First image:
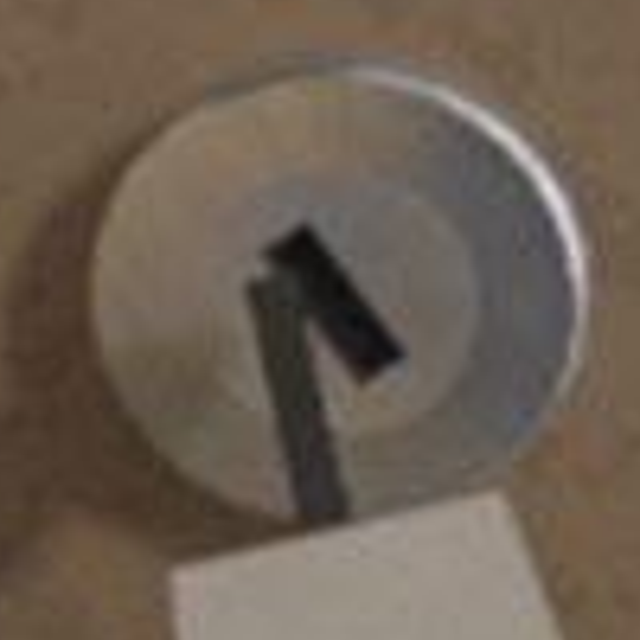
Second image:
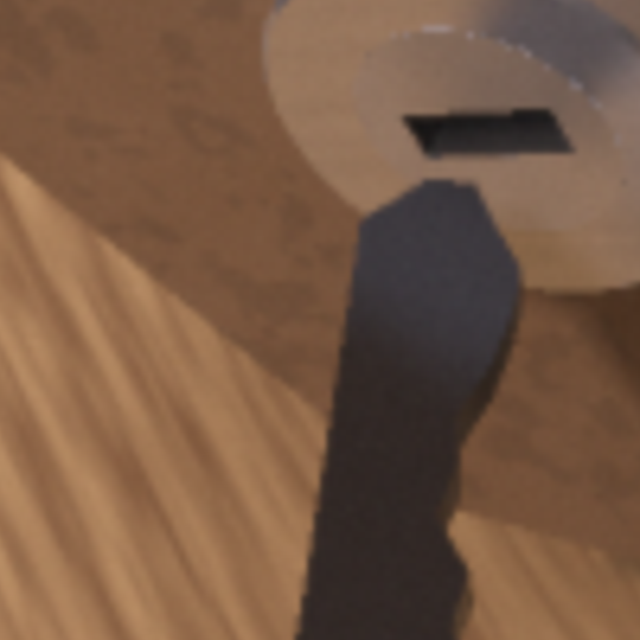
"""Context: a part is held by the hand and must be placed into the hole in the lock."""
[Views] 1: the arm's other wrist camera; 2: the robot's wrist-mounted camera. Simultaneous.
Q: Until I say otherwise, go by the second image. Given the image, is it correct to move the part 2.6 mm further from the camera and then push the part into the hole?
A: Not yet. That move goes the wrong way. Swing the part's back end 13 degrees to the left and 14 degrees further from the camera, pivoting on its tip. Roll it 23 degrees anticlockwise, as seen from its back end. Shift the part 2.6 mm nearer to the camera. Then guide it straight in.
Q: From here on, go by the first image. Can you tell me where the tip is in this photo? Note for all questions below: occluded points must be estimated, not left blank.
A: x=277, y=309
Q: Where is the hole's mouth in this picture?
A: x=333, y=303
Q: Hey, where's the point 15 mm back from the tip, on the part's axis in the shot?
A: x=319, y=484
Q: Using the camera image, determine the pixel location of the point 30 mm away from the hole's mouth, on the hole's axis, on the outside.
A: x=283, y=525
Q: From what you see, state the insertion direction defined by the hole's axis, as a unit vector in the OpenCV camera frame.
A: [0.28, -0.33, 0.90]
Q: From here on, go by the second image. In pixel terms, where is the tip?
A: x=450, y=199
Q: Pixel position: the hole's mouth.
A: x=487, y=133
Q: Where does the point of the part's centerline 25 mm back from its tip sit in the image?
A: x=402, y=585
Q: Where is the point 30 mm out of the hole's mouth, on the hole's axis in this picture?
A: x=243, y=632
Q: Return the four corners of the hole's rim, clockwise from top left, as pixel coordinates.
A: x=400, y=115, x=550, y=107, x=576, y=152, x=427, y=158
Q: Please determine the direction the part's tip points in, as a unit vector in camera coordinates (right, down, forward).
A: [0.03, -0.70, 0.71]
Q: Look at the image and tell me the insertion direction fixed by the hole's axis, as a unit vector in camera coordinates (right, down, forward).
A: [0.32, -0.76, 0.57]
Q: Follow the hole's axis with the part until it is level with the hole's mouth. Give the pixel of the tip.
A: x=469, y=159
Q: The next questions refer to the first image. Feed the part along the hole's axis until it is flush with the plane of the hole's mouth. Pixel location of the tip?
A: x=282, y=292
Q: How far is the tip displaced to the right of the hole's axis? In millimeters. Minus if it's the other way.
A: -2.6
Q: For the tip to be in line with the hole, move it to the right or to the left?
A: Right
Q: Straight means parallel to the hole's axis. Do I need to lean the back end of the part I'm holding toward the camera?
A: Yes.
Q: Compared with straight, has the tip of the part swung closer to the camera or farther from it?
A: closer
